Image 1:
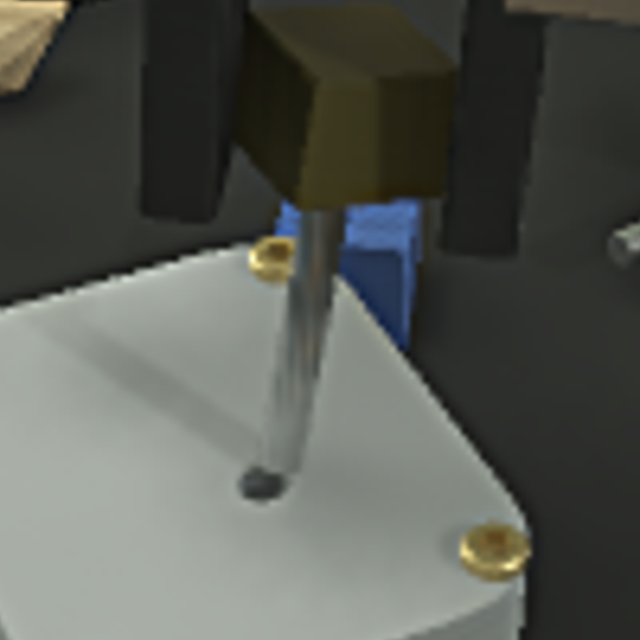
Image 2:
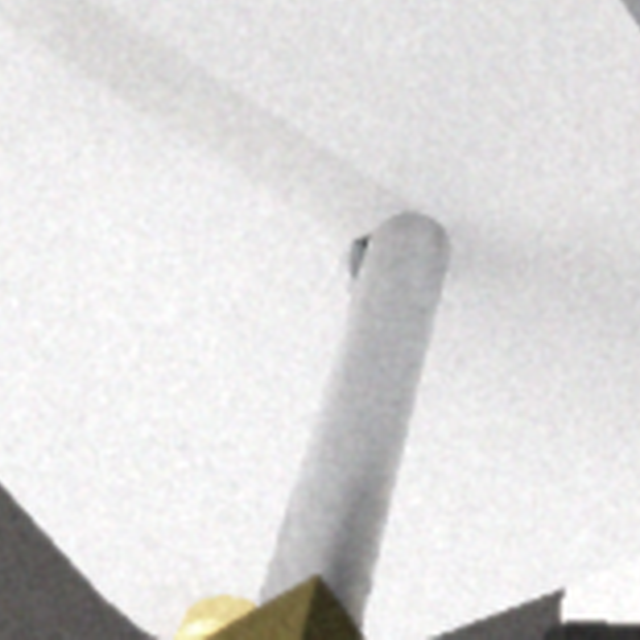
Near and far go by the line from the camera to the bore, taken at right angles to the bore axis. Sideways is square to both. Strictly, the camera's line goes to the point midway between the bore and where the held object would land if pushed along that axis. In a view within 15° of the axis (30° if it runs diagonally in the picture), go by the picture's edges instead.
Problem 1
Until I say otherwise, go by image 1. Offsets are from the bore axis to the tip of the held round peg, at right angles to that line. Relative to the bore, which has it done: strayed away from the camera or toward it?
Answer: away
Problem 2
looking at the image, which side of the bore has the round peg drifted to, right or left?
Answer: right
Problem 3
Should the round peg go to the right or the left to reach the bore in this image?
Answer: The left
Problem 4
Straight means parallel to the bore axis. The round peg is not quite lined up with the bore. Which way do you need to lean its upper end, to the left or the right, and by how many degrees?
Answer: To the left, 9°
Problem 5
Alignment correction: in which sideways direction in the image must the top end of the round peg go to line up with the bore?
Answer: Left
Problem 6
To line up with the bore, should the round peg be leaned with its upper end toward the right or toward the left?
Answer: Its upper end should be leaned toward the left.
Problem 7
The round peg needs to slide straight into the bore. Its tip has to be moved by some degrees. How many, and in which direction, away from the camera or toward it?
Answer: 9 degrees, away from the camera.
